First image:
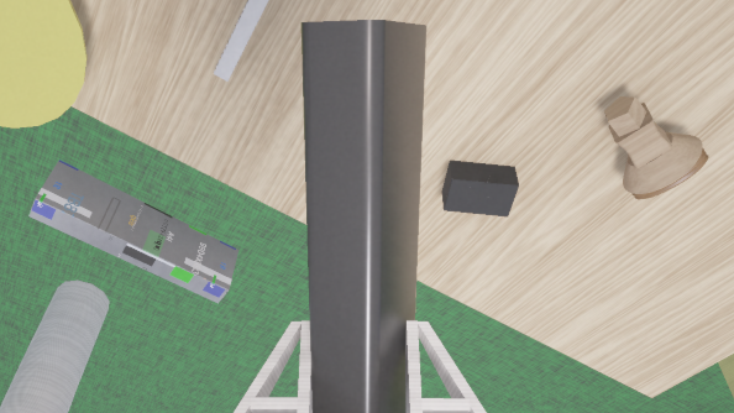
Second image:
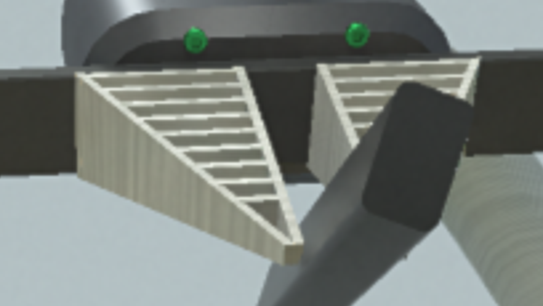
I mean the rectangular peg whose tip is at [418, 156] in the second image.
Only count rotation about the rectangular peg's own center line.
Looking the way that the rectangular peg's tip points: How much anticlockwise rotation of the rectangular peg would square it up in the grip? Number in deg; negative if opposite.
-23
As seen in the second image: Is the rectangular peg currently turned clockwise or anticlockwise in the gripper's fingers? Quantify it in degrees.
Clockwise, 23 degrees
